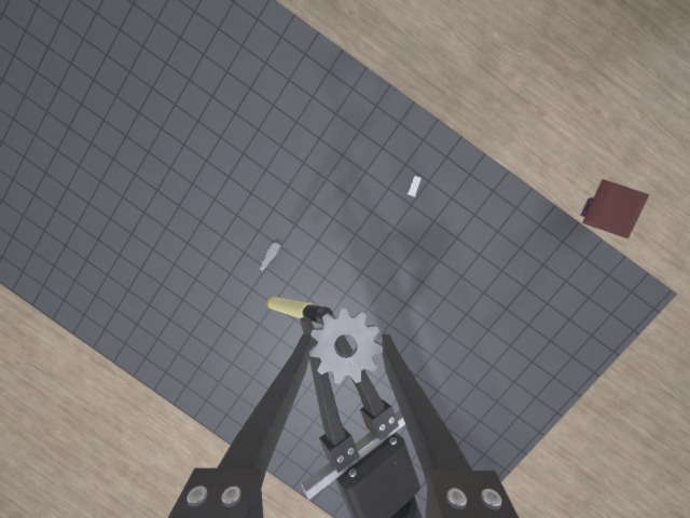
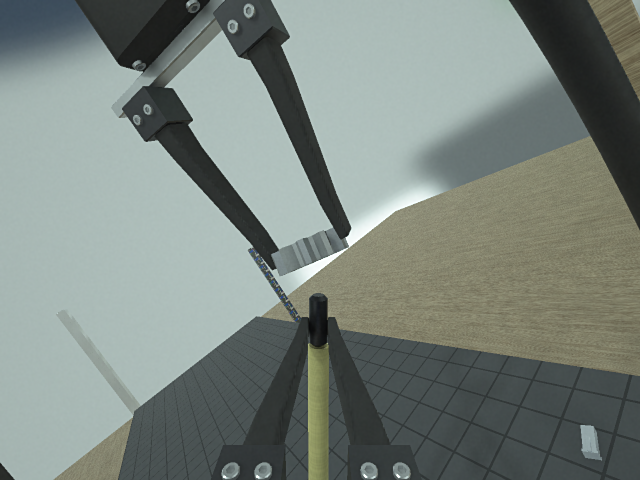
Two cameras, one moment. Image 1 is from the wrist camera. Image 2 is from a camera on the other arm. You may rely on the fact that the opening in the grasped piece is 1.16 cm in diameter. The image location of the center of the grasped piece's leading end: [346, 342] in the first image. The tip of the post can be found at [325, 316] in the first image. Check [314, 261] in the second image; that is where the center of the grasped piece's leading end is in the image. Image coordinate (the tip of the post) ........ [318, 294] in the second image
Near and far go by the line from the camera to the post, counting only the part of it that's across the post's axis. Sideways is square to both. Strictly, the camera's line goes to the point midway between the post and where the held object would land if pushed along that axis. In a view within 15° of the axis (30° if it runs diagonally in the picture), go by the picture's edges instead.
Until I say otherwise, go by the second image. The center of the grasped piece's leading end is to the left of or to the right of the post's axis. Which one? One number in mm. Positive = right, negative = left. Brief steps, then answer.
Leading end at [314, 261], post at [318, 294]
Gap along the axis ≈ 21.0 mm
Pushed straight on, it lands at [314, 302]
Its miss has a component of 3.3 px left
Scale that way ≈ 1.91 px/mm
Offset = 3.3 / 1.91 = 1.7 mm
So: -1.7
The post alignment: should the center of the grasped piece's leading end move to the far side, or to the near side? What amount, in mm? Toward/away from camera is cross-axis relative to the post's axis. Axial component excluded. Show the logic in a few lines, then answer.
The second image: leading end at [314, 261], post at [318, 294]
The first image: leading end at [346, 342], post at [325, 316]
Let g be the gap along the axis, d the offset away from the second image's camera, and s the offset to the right in the second image
s ≈ -1.8 mm
In the second image it looks 16.0 mm out along the axis: 0.95 g + 0.32 d = 16.0
In the first image it looks 10.8 mm across the axis (down is positive): -0.77 d - 0.64 s = 10.8
Solving: g = 21.1 mm, d = -12.5 mm
So: 12.5 mm to the far side
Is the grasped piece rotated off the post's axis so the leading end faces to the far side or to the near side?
near side
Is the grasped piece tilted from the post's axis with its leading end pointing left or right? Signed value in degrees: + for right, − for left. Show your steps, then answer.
Leading end at [314, 261]
10 mm back along its center line: [307, 243]
If it were straight, that would be at [314, 241]
The difference has a component of 7.9 px left
At about 2.04 px/mm, that's 7.9 / 2.04 = 3.9 mm
Its tail end leans asin(3.9 / 10) = 23° that way, so its leading end points right
So: 23
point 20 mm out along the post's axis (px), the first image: [339, 319]
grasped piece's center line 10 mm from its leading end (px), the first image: [345, 345]
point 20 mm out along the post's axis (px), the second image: [318, 258]
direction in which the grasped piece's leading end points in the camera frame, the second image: [0.39, 0.92, -0.08]
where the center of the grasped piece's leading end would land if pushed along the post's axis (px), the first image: [330, 336]
